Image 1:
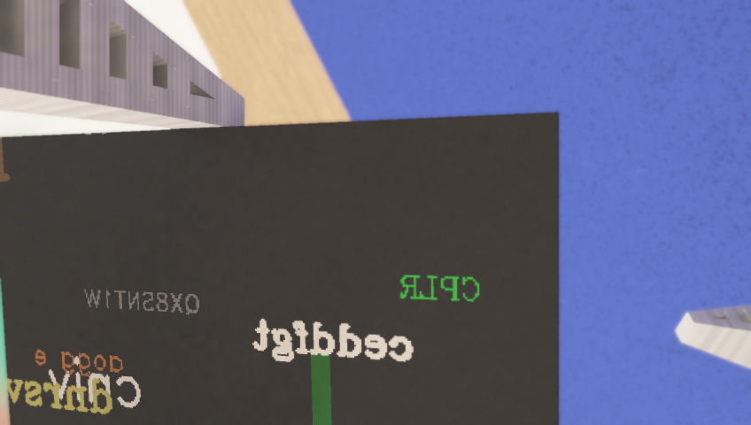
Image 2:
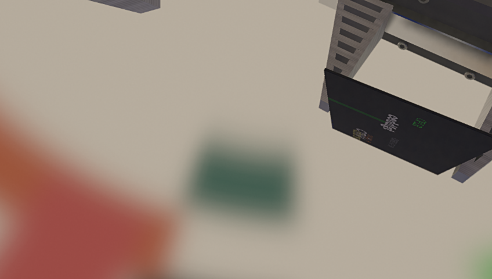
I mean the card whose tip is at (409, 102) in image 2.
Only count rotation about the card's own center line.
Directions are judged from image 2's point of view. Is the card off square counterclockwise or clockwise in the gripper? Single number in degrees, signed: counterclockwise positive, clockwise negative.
4

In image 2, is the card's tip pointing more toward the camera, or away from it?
Toward
